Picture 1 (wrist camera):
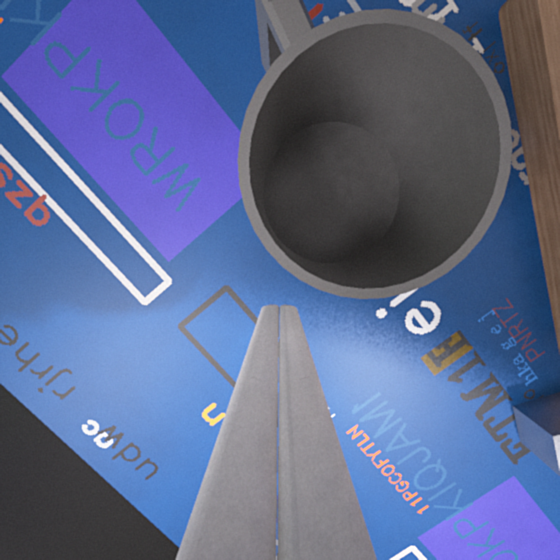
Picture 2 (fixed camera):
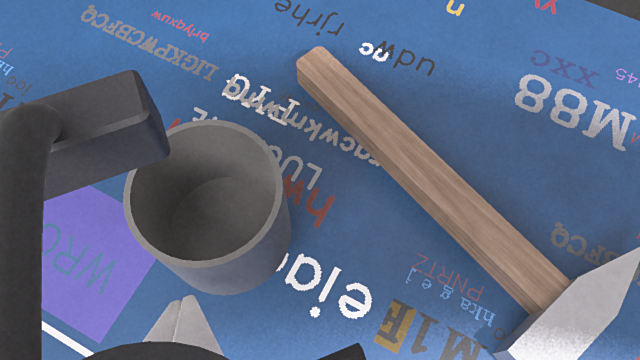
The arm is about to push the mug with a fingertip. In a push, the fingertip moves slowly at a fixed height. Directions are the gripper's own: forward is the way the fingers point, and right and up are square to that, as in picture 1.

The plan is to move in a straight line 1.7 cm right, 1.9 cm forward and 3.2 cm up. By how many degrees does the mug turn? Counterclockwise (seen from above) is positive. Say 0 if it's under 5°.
0

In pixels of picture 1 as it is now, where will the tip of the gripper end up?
(325, 219)

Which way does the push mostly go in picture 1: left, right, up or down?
up

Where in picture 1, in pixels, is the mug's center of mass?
(336, 176)

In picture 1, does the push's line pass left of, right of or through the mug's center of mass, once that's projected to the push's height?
Through it

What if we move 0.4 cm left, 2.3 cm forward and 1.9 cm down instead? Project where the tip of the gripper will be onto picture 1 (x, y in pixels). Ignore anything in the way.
(271, 306)

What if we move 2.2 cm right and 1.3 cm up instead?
(339, 291)

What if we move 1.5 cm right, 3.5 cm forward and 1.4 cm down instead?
(308, 281)

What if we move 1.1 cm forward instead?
(279, 293)
